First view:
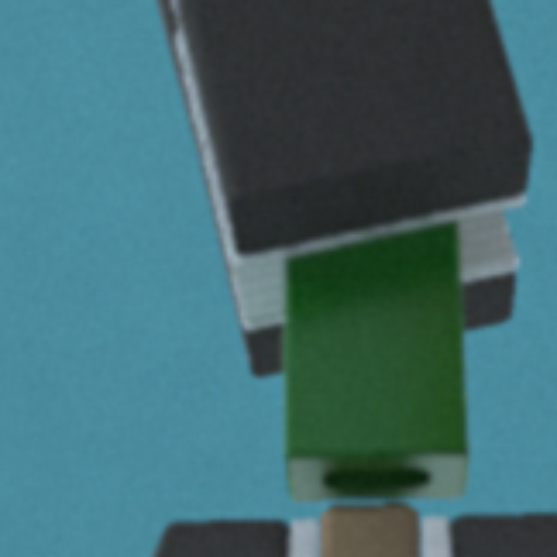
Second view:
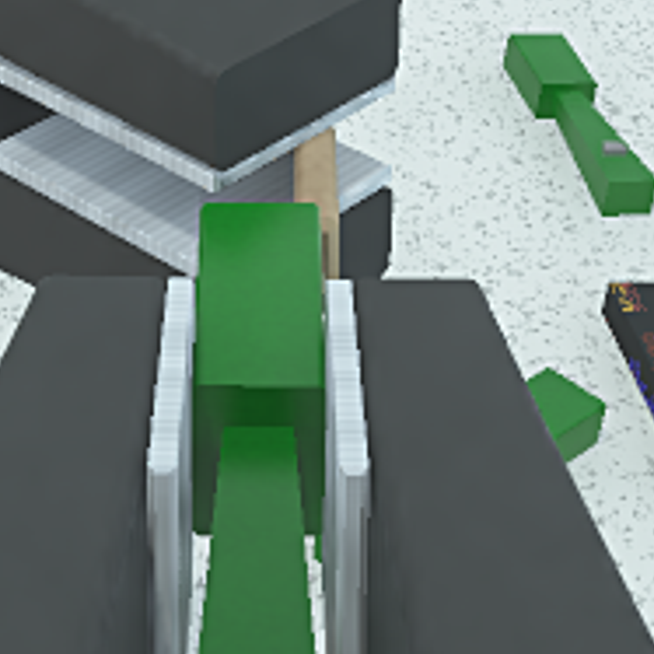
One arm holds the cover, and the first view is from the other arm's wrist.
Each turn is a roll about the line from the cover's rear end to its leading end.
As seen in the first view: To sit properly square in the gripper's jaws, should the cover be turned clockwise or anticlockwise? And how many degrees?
0°
